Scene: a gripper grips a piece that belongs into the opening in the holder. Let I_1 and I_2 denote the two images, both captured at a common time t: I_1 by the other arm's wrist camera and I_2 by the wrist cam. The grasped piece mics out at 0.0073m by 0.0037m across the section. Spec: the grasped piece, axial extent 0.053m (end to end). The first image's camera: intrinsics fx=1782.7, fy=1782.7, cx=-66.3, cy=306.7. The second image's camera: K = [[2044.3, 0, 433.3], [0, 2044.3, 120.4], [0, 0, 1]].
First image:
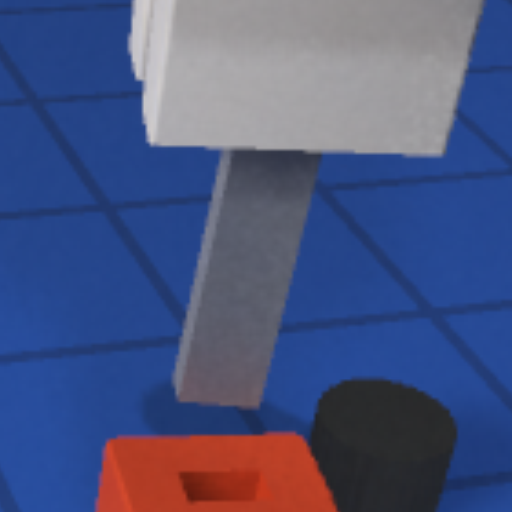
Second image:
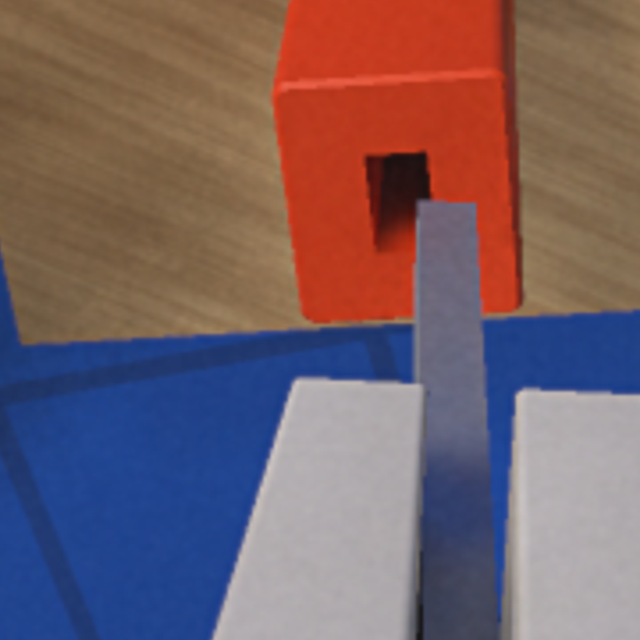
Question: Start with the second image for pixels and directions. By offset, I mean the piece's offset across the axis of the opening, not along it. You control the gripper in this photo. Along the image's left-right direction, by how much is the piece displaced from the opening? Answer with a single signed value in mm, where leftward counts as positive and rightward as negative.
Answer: -3.0 mm

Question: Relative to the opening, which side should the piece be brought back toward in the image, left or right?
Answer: Left

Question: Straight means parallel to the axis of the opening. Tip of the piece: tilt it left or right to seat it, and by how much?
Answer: Right by 2°

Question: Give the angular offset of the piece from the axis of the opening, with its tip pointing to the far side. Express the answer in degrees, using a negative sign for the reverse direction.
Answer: -3

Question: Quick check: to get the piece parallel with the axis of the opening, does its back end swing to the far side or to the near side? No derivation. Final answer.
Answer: Near side

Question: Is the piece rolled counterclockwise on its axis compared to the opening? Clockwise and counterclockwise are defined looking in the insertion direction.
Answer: No

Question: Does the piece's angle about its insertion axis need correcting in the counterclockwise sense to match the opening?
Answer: Yes.

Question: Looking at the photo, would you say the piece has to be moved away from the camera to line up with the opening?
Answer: Yes
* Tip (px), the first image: x=215, y=393
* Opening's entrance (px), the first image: x=225, y=485
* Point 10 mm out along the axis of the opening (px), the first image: x=242, y=396
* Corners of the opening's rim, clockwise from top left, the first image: x=177, y=472, x=261, y=469, x=273, y=499, x=188, y=502
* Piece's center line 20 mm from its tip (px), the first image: x=261, y=196
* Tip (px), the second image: x=444, y=249
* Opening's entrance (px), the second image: x=400, y=203
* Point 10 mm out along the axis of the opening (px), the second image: x=395, y=285
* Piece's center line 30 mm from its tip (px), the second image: x=454, y=587
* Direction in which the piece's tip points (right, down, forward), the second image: [-0.01, -0.53, 0.85]
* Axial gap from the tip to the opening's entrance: 8.1 mm
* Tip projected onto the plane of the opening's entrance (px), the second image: x=446, y=184
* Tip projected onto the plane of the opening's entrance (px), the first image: x=202, y=464
